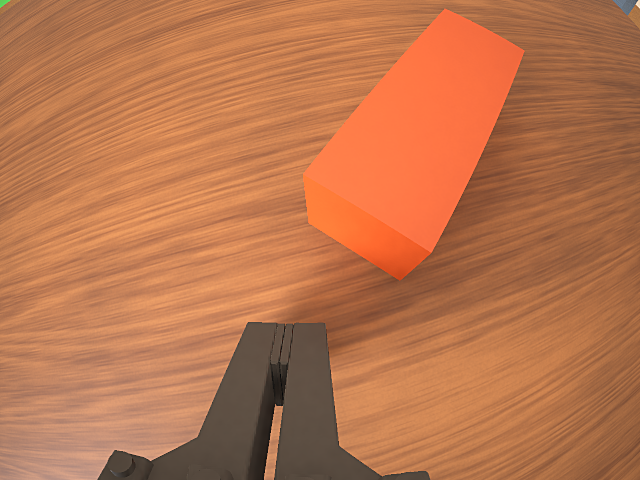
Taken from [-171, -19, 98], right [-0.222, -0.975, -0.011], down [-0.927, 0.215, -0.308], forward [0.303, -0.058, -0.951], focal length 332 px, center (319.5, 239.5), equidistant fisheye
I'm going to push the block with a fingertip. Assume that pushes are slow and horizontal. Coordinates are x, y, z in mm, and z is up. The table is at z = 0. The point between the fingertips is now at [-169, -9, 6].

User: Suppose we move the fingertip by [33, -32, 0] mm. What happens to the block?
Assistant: It slides along with almost no turn.

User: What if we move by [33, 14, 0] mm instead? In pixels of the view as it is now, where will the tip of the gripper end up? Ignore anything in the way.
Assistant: [221, 245]
